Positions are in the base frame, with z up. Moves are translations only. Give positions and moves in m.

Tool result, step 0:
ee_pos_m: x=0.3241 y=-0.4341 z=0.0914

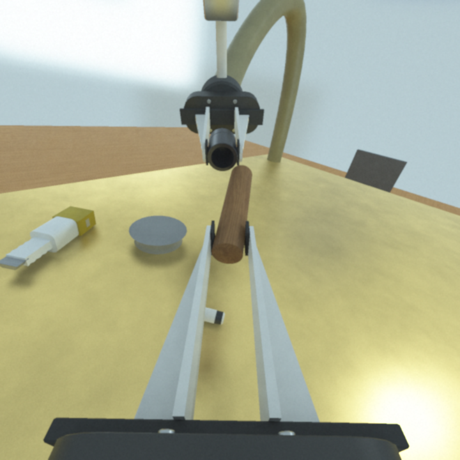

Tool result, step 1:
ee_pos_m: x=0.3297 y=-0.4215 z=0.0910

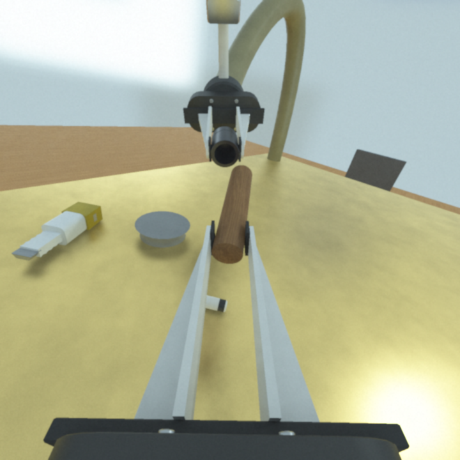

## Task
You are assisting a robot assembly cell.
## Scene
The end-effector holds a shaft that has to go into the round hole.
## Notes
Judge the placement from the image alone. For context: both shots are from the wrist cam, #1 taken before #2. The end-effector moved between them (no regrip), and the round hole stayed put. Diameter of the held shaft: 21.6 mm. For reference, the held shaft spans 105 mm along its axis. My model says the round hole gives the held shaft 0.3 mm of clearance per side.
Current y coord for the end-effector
-0.4215
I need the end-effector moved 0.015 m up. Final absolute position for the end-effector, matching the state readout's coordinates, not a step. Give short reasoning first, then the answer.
Now at x=0.3297 y=-0.4215 z=0.0910
Move by x=0.0000 y=0.0000 z=0.0150
x: 0.3297 + 0.0000 = 0.3297
y: -0.4215 + 0.0000 = -0.4215
z: 0.0910 + 0.0150 = 0.1060
Answer: x=0.3297 y=-0.4215 z=0.1060
